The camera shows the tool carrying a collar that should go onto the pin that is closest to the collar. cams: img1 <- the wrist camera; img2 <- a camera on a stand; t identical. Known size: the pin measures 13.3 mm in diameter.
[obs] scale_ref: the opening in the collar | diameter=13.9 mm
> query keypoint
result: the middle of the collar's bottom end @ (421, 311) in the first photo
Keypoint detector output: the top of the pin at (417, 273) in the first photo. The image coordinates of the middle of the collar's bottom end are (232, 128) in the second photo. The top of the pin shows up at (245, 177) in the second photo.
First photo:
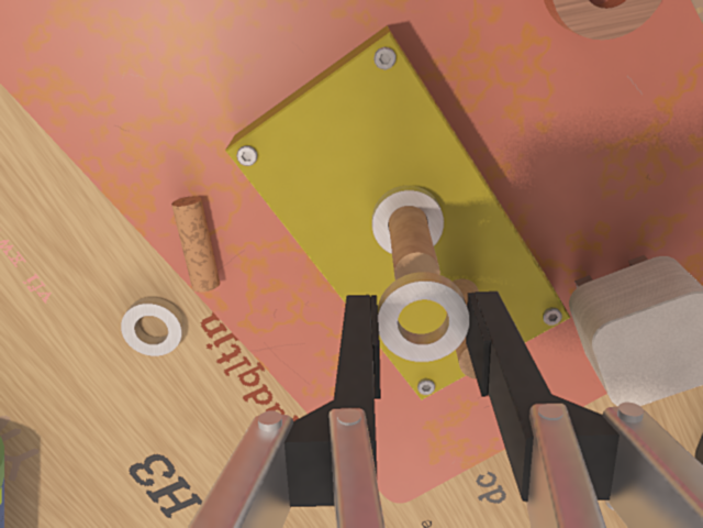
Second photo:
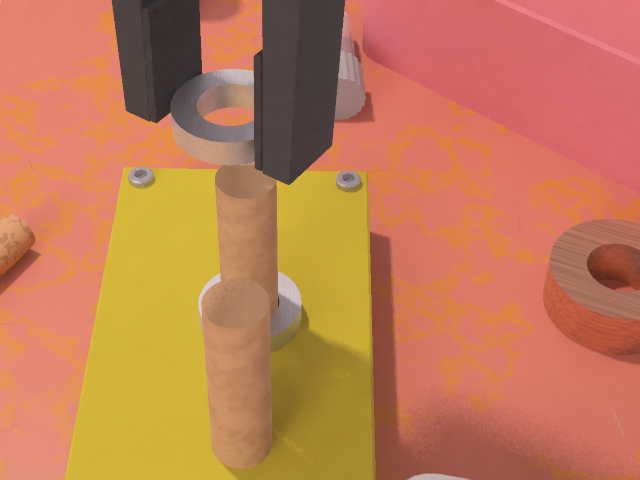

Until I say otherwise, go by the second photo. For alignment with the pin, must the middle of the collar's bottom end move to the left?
no

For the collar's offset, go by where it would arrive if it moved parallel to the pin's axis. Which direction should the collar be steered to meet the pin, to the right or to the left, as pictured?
It should be steered to the right.
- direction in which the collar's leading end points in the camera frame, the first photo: [0.01, -0.42, 0.91]
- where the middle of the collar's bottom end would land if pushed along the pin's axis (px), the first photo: (416, 285)

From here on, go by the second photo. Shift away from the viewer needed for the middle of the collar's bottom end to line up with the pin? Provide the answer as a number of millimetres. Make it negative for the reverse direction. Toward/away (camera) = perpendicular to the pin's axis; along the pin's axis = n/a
3.1
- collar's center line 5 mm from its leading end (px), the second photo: (231, 108)
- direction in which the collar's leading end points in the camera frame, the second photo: [-0.01, 0.73, 0.69]
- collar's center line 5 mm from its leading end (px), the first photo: (423, 320)
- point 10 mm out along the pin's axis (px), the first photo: (419, 288)
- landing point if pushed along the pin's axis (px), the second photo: (234, 187)

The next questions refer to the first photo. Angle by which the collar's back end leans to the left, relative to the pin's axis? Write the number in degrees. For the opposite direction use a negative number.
0

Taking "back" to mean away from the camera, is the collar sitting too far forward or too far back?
too far back
